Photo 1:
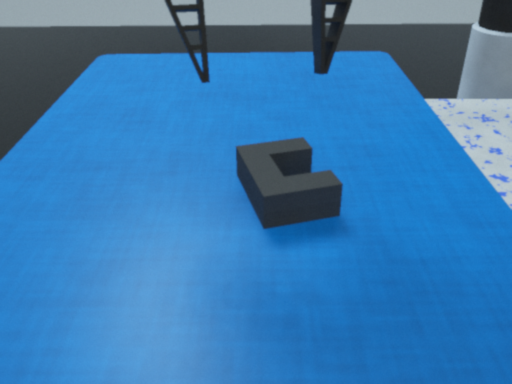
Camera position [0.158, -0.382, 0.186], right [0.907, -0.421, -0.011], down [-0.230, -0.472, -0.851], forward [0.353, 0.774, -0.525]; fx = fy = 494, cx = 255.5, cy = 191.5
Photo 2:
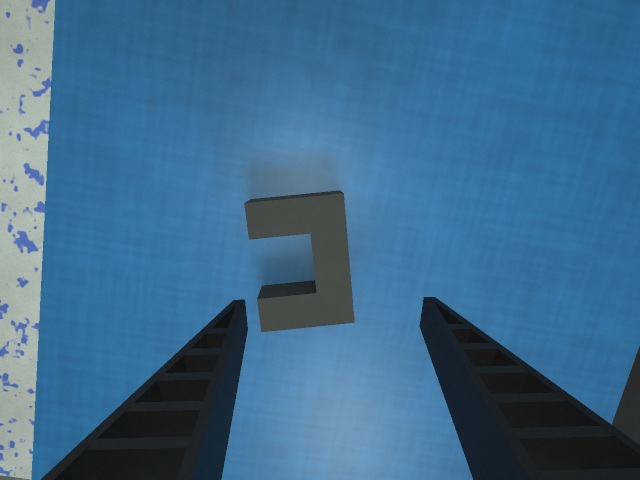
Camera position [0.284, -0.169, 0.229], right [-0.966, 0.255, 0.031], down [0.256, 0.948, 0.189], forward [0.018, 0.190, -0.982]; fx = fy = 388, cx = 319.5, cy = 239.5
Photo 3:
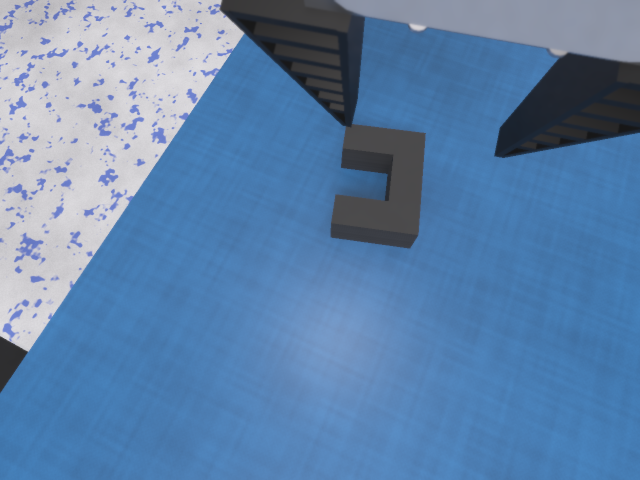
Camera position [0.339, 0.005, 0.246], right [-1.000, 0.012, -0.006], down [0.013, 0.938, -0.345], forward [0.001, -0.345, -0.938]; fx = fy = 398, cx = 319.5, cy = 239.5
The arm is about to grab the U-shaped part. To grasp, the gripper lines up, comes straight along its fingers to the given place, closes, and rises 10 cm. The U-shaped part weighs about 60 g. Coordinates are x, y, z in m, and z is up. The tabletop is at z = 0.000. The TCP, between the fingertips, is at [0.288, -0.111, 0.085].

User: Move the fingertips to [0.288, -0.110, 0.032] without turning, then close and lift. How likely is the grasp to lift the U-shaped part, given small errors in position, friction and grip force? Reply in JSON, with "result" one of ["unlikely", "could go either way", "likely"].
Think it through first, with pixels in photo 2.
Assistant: Open fingertips: [262, 278] and [393, 277]
Their height above the table: 0.032 m
Way in: clear.
Between the pads: nothing. They close 0.006 m short of it.
Answer: {"result": "unlikely"}

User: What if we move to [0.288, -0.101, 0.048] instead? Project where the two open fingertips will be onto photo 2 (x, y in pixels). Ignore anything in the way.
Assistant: [264, 306] and [404, 303]

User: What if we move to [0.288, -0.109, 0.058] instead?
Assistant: [257, 297] and [405, 295]

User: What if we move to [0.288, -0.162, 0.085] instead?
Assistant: [206, 189] and [393, 188]

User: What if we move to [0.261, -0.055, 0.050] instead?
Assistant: [342, 377] and [477, 374]

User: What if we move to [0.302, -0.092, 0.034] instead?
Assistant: [247, 318] and [377, 316]

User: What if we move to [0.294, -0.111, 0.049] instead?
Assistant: [245, 289] and [388, 287]

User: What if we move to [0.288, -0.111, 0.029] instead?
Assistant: [262, 275] and [391, 273]
